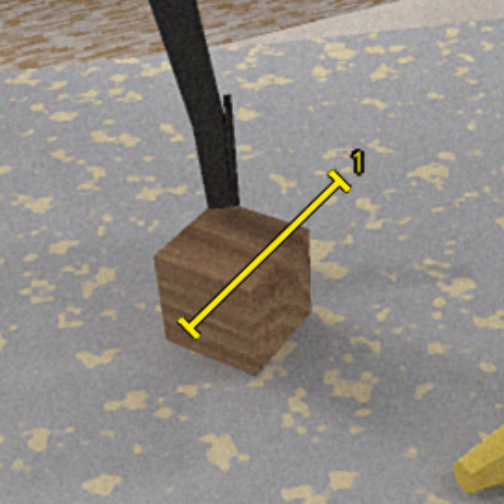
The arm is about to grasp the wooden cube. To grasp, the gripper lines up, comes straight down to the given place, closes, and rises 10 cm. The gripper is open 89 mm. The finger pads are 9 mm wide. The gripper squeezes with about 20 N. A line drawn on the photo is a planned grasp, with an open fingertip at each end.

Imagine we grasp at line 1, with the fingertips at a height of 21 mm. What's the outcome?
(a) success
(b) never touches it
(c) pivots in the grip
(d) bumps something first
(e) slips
a
